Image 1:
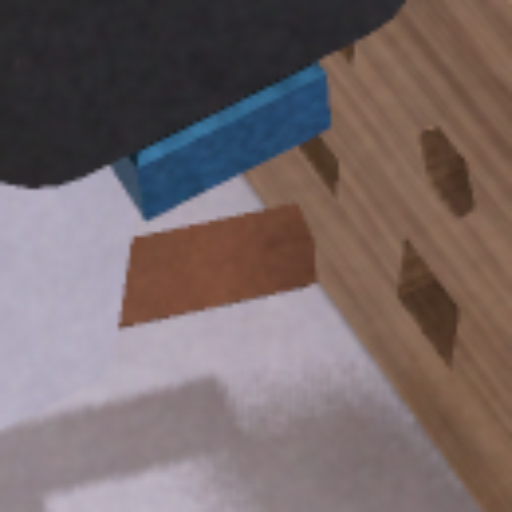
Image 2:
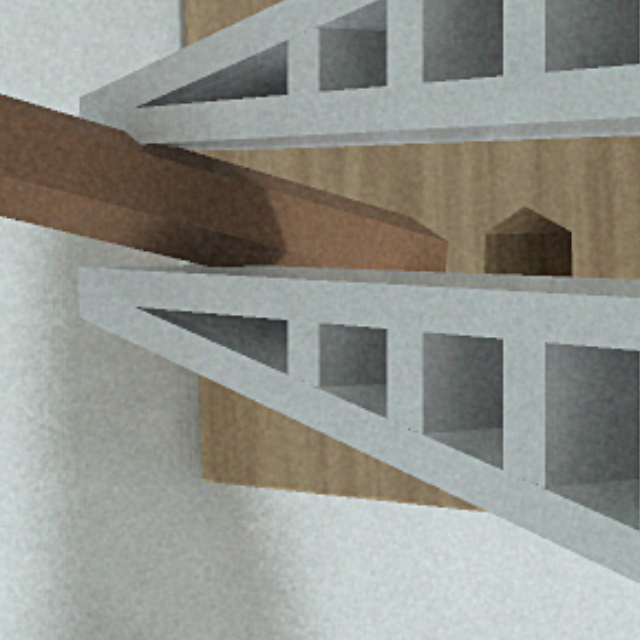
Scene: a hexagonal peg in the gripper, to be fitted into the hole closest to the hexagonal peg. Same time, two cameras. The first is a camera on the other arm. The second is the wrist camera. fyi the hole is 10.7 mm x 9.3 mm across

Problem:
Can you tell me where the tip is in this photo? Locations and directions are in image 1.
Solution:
[300, 245]

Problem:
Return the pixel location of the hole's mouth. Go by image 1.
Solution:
[446, 171]

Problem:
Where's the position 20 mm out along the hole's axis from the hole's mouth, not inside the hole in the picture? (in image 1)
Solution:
[274, 244]

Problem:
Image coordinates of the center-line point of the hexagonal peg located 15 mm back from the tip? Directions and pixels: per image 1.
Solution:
[157, 276]

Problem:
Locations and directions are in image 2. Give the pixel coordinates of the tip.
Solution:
[406, 264]

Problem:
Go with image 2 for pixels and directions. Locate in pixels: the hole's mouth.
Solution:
[527, 259]

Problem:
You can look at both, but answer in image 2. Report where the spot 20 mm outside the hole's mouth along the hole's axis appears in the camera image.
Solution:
[404, 264]

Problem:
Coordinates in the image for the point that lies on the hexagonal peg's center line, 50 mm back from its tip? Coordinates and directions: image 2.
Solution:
[53, 169]

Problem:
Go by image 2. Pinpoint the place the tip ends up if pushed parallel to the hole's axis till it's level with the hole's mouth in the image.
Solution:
[509, 261]

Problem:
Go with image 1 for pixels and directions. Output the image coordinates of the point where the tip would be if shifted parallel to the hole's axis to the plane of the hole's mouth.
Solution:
[445, 184]

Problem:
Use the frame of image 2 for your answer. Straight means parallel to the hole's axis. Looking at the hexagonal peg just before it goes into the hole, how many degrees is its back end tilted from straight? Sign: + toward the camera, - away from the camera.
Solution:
+4°

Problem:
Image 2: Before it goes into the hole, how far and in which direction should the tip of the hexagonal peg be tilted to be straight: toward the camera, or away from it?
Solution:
4° toward the camera

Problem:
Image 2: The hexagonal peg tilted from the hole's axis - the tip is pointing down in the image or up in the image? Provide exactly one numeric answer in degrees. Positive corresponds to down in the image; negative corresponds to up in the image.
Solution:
10

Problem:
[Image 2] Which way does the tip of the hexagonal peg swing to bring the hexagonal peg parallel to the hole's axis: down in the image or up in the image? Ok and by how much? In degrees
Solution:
Up, 10°

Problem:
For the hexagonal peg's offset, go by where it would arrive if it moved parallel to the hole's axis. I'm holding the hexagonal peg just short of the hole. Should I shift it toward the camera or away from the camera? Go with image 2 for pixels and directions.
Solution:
I should shift it toward the camera.

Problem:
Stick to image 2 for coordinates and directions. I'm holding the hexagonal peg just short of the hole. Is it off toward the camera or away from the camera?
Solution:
It's off away from the camera.

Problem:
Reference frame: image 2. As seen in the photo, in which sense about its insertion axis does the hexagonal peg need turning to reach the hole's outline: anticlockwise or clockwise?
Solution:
anticlockwise

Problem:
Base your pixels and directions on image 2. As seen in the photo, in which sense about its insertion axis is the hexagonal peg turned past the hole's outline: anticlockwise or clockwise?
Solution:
clockwise
